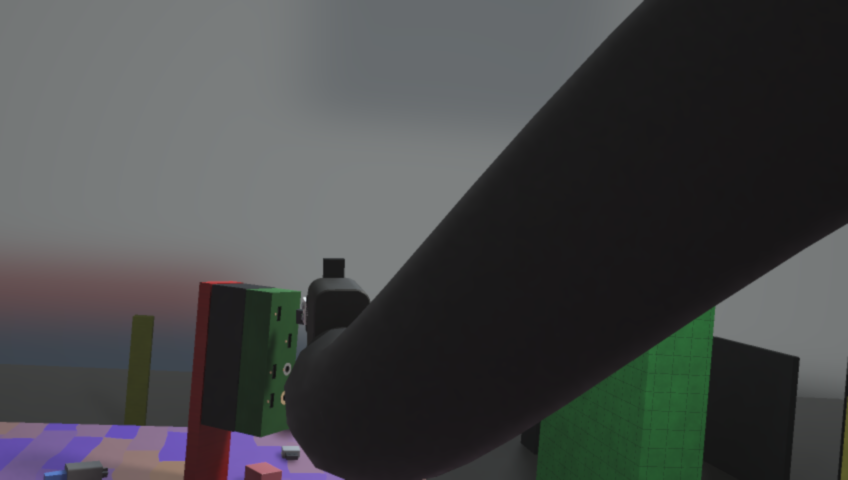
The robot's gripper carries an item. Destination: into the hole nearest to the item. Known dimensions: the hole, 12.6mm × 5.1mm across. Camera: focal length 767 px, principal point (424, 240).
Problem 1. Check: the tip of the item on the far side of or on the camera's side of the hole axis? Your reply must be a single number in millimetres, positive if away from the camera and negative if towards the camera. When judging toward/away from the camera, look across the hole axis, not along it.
1.6
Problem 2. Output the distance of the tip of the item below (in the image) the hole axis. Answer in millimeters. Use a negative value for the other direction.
-0.2
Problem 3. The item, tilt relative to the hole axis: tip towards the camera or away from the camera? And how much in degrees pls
Away, 1 degree
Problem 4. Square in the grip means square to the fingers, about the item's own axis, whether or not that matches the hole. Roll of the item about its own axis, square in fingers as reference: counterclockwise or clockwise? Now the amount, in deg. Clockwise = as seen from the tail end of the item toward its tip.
Hard to tell from this view: somewhere between 20 degrees clockwise and 8 degrees counterclockwise. I'd look again from closer, or from another side.
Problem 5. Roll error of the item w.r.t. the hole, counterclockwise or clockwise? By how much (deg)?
Hard to tell from this view: probably between 5 degrees counterclockwise and 33 degrees counterclockwise. A closer look or another angle would help.
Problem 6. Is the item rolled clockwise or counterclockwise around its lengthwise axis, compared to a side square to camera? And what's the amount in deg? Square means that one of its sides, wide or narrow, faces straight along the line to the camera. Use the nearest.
Can't tell exactly from this view: probably between 2 degrees clockwise and 26 degrees counterclockwise. I'd look again from closer, or from another side.
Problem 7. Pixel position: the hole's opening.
(279, 313)
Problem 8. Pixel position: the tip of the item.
(297, 316)
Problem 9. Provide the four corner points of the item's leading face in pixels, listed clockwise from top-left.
(295, 309), (299, 308), (299, 322), (296, 323)
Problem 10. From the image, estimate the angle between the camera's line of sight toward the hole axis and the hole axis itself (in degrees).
54 degrees
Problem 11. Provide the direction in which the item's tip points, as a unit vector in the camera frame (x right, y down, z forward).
[-0.89, -0.09, 0.45]
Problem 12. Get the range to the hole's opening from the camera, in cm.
66.0 cm
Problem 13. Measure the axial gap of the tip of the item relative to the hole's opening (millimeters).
17.8 mm
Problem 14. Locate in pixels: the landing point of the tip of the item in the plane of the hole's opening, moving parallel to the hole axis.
(280, 313)
